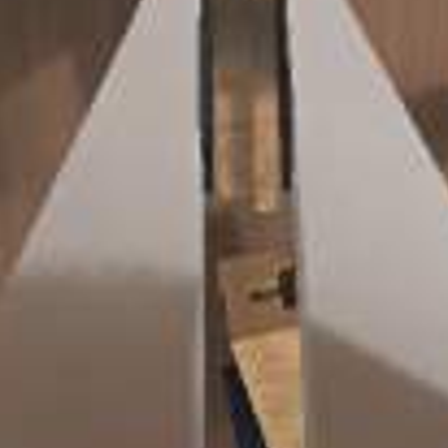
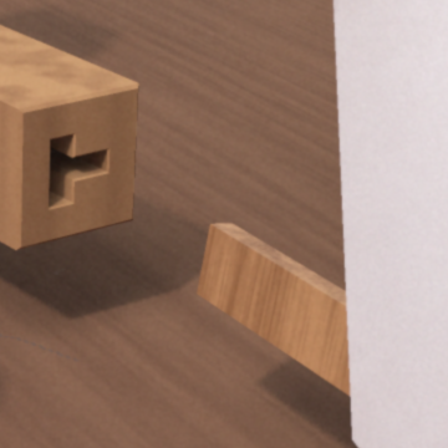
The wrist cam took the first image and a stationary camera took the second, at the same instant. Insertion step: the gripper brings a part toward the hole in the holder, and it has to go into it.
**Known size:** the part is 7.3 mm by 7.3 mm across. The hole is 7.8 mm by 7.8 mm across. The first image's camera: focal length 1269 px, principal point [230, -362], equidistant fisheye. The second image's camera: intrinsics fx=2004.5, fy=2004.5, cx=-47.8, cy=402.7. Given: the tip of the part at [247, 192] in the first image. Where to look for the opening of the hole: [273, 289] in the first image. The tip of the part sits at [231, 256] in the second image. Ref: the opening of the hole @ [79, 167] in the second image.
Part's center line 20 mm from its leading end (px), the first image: [245, 104]
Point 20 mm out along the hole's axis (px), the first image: [255, 222]
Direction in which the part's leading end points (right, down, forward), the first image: [0.02, 0.87, 0.49]
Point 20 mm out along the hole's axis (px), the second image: [196, 224]
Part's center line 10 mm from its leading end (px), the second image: [288, 291]
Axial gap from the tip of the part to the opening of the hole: 25.6 mm
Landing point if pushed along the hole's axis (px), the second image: [79, 180]
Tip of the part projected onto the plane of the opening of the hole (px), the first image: [271, 281]

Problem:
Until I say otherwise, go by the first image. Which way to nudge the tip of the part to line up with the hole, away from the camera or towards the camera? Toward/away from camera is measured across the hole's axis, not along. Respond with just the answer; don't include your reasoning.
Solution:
Towards

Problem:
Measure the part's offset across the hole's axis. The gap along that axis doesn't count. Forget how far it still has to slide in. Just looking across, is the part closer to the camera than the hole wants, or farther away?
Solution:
farther away

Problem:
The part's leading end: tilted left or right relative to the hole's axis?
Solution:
Left

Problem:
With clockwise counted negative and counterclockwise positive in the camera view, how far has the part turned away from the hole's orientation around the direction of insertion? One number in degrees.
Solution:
-9.0°

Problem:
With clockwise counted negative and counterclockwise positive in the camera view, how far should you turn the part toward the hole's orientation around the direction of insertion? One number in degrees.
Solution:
+9.0°

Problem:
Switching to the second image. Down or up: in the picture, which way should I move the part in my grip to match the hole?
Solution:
up

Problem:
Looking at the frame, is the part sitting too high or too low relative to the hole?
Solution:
Too low
